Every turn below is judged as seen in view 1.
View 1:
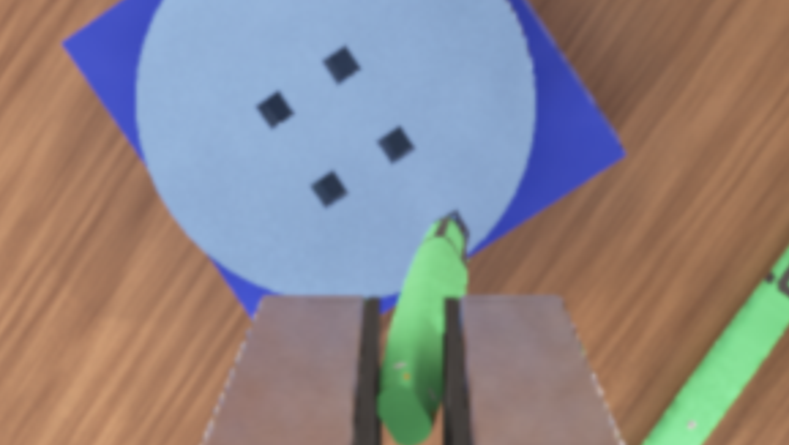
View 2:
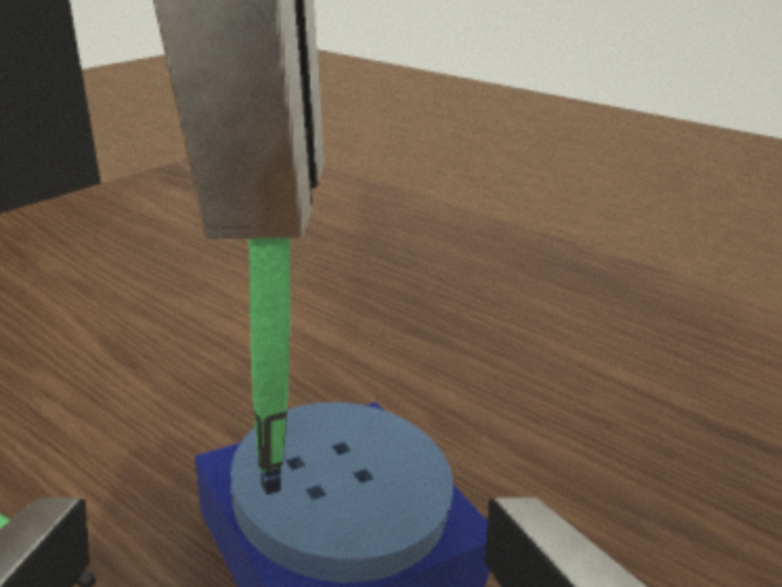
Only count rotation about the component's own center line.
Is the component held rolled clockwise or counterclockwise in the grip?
counterclockwise
